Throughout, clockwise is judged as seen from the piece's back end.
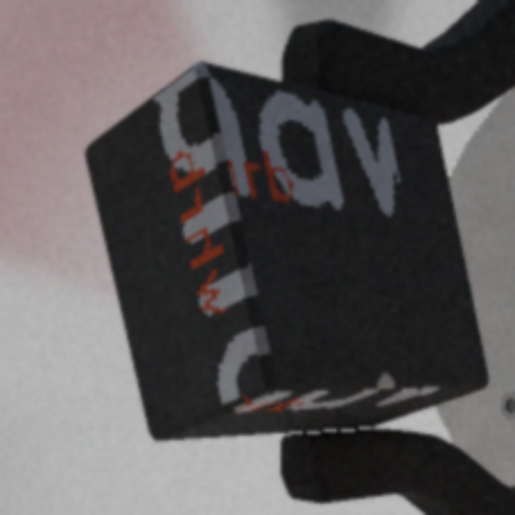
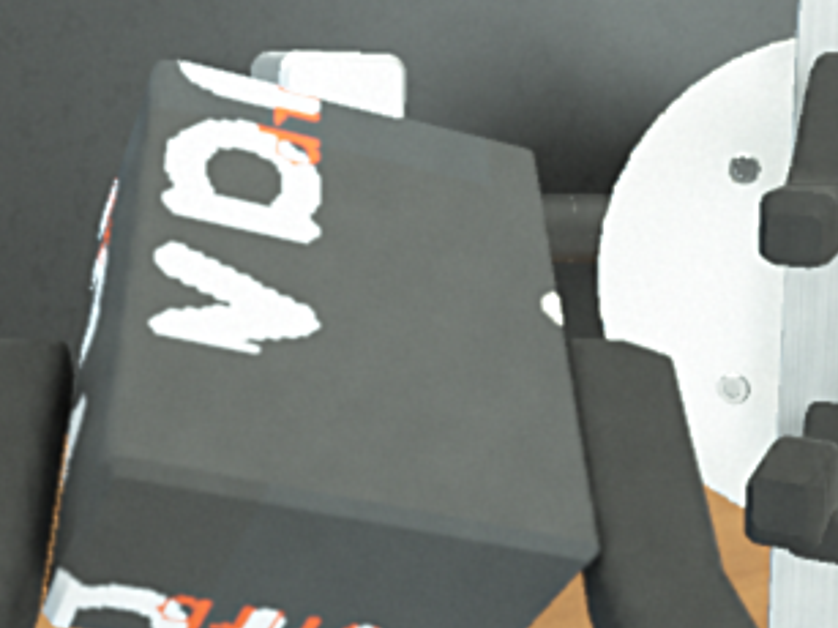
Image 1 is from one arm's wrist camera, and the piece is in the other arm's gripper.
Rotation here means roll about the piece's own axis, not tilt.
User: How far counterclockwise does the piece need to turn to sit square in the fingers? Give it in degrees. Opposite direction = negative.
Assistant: 18.5
